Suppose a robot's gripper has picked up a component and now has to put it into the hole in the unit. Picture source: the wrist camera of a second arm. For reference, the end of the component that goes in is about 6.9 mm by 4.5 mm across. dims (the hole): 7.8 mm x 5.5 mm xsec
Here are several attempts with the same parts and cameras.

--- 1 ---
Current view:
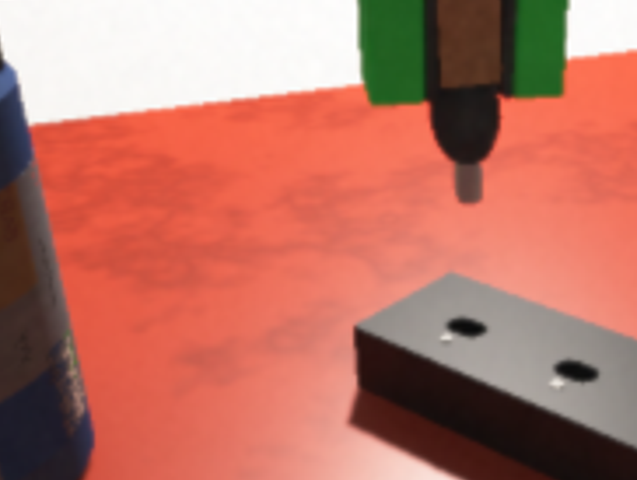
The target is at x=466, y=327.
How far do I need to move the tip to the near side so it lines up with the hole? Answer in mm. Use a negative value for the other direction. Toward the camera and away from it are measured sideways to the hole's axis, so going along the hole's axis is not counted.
-4.3
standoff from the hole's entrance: 28.3 mm

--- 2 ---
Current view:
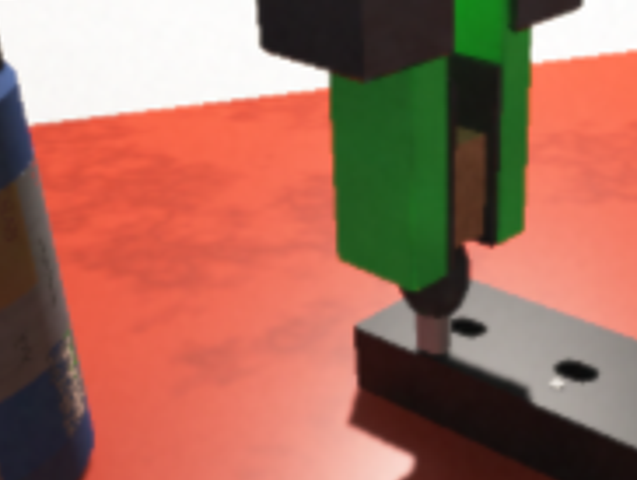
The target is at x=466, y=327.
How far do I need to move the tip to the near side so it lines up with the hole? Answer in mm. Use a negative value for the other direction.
-7.4
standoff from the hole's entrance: 0.5 mm

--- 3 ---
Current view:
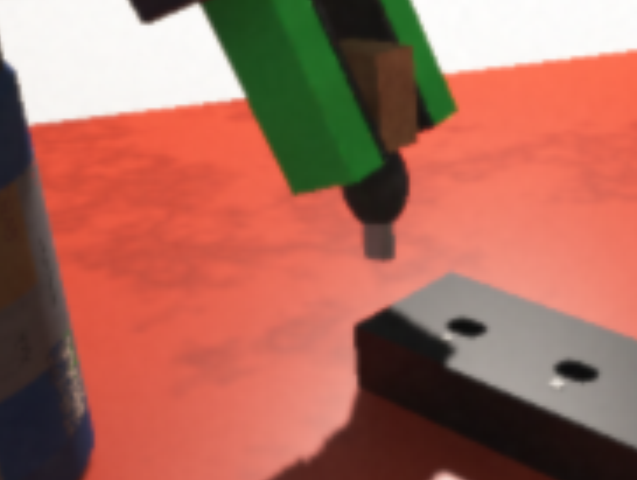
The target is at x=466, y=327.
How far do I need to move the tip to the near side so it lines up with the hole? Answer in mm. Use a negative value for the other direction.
13.7
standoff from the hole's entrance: 8.6 mm

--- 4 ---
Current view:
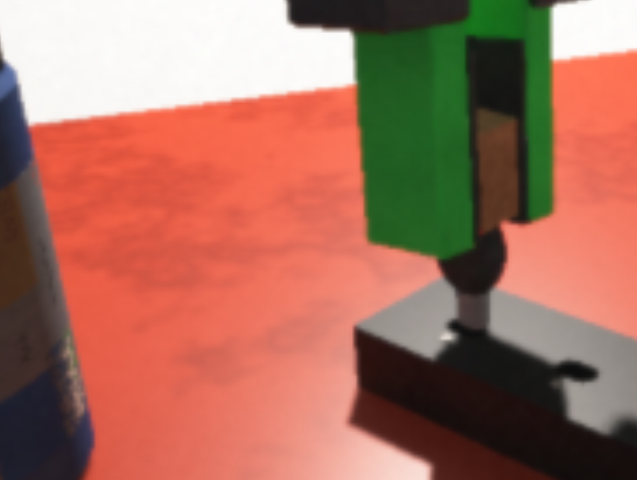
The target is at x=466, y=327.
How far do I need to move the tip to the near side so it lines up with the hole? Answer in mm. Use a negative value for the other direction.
0.8
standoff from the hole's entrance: 0.9 mm

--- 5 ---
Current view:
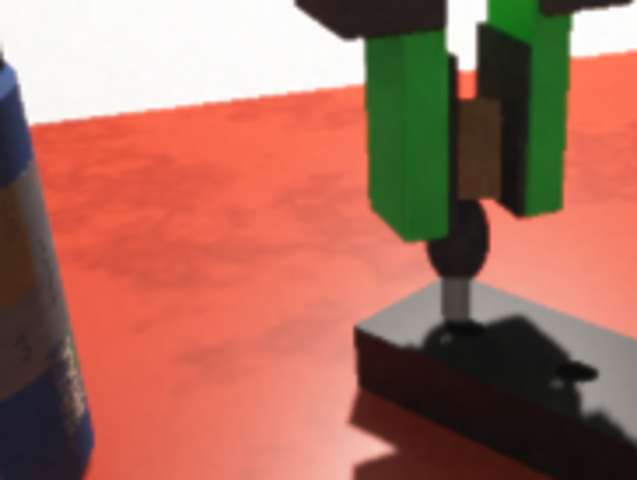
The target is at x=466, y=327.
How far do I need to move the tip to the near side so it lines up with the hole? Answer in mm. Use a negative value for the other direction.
1.8
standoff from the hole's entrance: 1.1 mm
